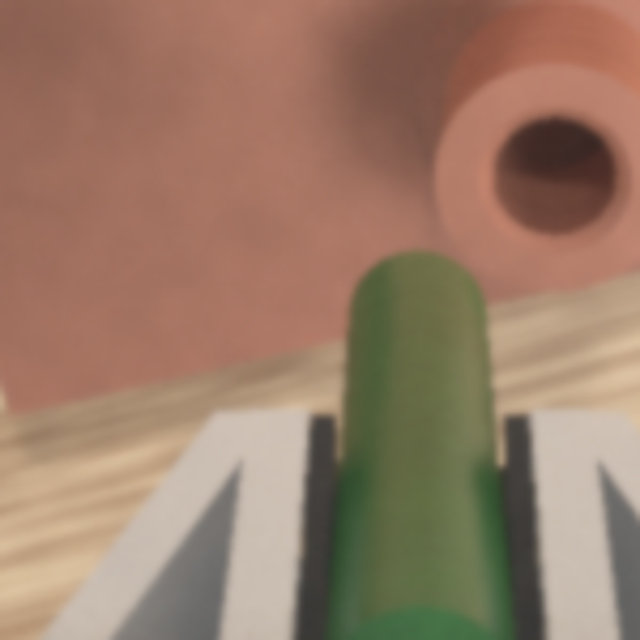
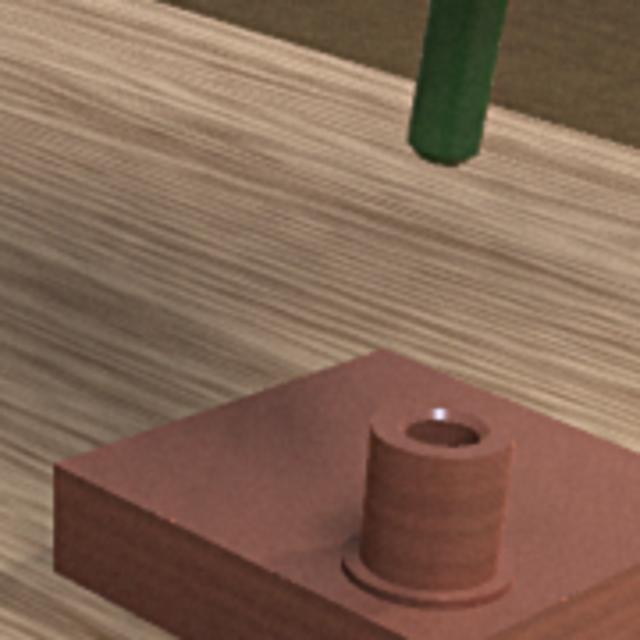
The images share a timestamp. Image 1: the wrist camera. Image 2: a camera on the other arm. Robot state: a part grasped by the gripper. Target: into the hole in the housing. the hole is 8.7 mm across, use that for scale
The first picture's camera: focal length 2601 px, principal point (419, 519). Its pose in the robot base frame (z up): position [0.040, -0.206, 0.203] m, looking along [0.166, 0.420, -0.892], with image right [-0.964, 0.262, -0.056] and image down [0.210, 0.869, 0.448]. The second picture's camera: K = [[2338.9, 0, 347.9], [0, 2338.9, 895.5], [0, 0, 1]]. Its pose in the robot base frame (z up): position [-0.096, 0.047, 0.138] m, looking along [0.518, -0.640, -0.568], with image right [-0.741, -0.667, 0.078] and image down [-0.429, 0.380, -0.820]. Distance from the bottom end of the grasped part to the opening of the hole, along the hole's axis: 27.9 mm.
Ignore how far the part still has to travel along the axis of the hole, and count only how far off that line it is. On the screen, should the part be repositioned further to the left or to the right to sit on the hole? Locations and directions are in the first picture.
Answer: It should be repositioned further to the right.

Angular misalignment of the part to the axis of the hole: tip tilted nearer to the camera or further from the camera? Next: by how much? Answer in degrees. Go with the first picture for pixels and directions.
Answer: Further, 3°

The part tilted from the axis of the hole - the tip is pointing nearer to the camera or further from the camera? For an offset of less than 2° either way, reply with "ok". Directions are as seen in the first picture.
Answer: Further

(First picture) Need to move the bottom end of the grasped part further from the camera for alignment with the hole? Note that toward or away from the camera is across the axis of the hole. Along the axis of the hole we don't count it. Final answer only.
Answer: Yes

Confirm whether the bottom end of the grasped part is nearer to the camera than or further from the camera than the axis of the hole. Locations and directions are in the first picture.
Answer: Nearer

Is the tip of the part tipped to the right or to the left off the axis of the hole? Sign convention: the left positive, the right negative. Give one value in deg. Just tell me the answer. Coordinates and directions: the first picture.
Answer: +3

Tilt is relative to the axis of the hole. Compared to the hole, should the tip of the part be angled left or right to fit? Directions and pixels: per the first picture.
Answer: Right.
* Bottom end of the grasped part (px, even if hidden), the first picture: (417, 309)
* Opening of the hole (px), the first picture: (554, 181)
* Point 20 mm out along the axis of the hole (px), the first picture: (551, 288)
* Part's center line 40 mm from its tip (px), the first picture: (420, 600)
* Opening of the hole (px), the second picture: (443, 427)
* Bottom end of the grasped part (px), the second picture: (440, 157)
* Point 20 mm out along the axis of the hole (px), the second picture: (461, 254)
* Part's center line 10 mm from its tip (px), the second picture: (457, 65)
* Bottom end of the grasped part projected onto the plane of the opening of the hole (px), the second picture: (416, 399)
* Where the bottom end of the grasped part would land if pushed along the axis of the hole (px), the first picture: (440, 155)

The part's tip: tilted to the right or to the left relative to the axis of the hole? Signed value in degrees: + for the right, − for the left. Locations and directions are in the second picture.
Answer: -5

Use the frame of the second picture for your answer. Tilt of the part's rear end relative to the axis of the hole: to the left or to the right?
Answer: Right

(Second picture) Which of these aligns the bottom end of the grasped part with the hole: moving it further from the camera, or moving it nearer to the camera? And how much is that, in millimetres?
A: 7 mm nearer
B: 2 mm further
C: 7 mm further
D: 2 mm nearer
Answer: A

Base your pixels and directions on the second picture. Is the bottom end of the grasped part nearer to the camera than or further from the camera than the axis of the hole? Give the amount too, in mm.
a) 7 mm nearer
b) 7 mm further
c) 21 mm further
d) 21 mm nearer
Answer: b
